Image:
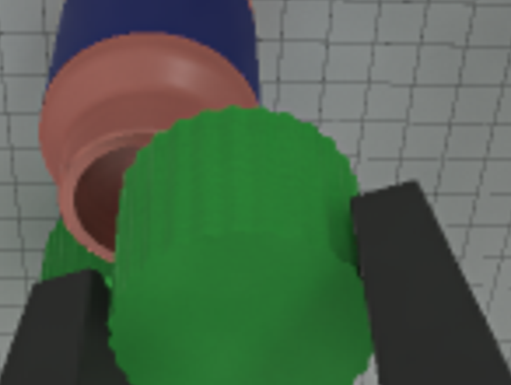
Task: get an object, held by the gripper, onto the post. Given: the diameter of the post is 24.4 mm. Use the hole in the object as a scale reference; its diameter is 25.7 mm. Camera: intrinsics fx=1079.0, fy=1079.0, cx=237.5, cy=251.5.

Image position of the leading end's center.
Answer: [239, 206]
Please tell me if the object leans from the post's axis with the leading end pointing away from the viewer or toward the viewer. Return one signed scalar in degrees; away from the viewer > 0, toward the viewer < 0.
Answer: 0
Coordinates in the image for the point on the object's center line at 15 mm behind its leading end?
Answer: [243, 284]
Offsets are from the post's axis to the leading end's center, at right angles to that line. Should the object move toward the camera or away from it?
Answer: away
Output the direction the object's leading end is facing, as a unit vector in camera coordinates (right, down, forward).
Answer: [-0.02, -0.65, 0.76]
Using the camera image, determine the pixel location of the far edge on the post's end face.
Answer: [148, 268]
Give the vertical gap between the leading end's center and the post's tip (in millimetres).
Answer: 6.6
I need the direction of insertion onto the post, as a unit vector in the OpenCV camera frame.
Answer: [-0.02, -0.65, 0.76]
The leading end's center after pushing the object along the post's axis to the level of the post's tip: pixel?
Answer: [238, 176]
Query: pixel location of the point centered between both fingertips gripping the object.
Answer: [239, 276]
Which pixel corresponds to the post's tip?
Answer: [147, 204]
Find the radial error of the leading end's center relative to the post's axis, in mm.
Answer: 13.3
